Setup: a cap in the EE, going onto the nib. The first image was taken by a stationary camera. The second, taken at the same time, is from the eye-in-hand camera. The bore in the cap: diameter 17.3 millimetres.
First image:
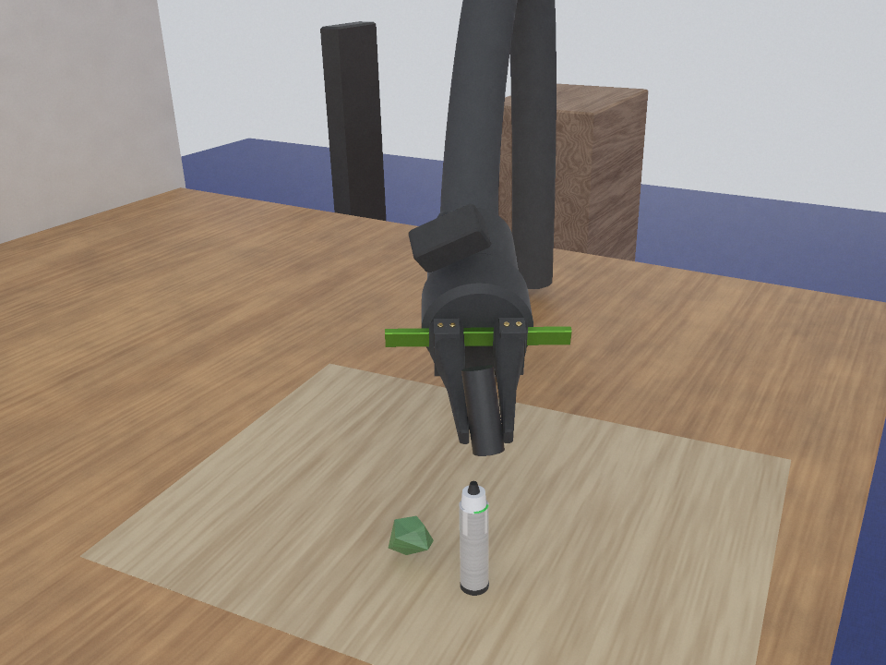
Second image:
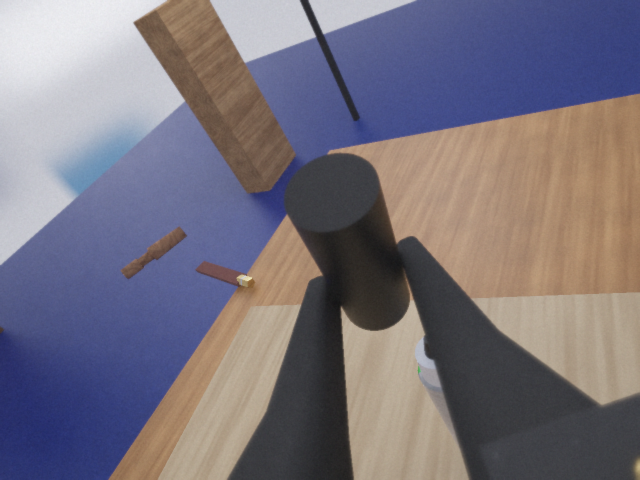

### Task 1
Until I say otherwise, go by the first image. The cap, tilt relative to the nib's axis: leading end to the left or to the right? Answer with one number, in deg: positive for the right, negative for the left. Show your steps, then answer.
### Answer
Leading end at (488, 452)
50 mm back along its center line: (477, 369)
If it were straight, that would be at (488, 378)
The difference has a component of 11.1 px to the left
At about 1.71 px/mm, that's 11.1 / 1.71 = 6.5 mm
Its top leans asin(6.5 / 50) = 7° that way, so its leading end points to the right
Final answer: 7
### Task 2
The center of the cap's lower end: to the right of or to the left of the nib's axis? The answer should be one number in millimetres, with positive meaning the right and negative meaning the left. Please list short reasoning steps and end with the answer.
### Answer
Leading end at (488, 452), nib at (473, 483)
Gap along the axis ≈ 22.8 mm
Pushed straight on, it lands at (488, 483)
Its miss has a component of 15.0 px to the right
Scale that way ≈ 1.64 px/mm
Offset = 15.0 / 1.64 = 9.1 mm
Final answer: 9.1
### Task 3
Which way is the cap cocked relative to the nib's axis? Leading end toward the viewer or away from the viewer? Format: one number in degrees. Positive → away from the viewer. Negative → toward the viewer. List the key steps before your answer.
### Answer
If it were straight, the cap would be seen about 57° from end-on
It's seen about 77° from end-on
Its top leans 77 - 57 = 20° away from the viewer, so its leading end points toward the viewer
Final answer: -20
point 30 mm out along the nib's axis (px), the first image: (473, 441)
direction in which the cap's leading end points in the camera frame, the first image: [0.14, 0.99, 0.09]
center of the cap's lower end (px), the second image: (376, 299)
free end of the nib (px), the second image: (430, 337)
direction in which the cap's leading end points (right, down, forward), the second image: [0.26, 0.52, 0.82]
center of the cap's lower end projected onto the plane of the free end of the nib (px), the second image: (402, 346)
